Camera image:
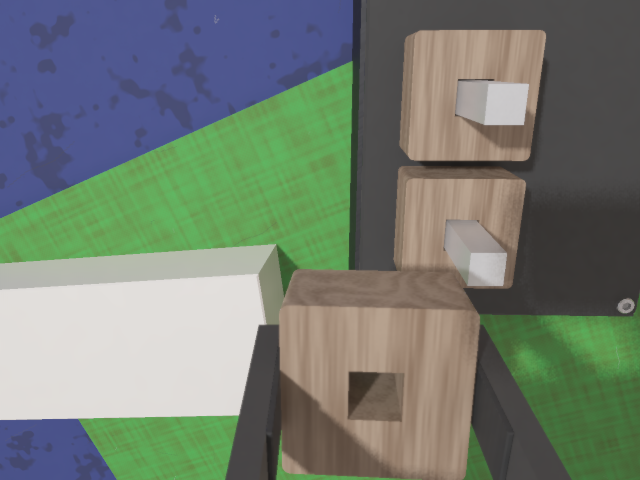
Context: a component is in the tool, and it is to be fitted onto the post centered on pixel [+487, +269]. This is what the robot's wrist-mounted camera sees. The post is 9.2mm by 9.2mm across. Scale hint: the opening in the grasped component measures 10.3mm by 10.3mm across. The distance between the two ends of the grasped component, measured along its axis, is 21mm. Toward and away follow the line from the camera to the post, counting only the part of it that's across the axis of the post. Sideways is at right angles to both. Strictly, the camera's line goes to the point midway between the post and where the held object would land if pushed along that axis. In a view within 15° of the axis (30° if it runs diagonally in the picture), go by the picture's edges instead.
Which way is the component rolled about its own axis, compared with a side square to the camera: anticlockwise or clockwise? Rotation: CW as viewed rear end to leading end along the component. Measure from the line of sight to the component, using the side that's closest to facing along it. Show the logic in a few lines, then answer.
Across its leading end, its midline runs from [293, 342] to [450, 347]
Square to the camera, that would run from [293, 349] to [451, 339]
So it's rolled about 6° clockwise
=> clockwise

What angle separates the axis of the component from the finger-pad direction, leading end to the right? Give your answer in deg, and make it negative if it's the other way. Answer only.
3

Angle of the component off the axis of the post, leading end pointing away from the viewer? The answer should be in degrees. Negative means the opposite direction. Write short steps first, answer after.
If it were straight, the component would be seen about 31° from end-on
It's seen about 27° from end-on
Its rear end leans 31 - 27 = 4° toward the viewer, so its leading end points away from the viewer
=> 4

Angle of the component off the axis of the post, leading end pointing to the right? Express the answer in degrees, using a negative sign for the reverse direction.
0

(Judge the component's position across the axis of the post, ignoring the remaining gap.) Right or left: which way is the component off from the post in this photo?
It's off to the left.

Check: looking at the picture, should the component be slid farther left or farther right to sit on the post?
Farther right
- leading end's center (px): [371, 344]
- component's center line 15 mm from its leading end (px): [374, 379]
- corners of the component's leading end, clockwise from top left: [292, 268], [456, 272], [445, 416], [294, 410]
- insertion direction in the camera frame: [0.03, -0.32, 0.95]
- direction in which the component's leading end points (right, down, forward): [0.06, -0.26, 0.96]

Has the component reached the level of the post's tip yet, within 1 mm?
no
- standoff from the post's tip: 20.8 mm
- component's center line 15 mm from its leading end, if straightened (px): [376, 383]
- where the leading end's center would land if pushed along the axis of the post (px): [365, 304]
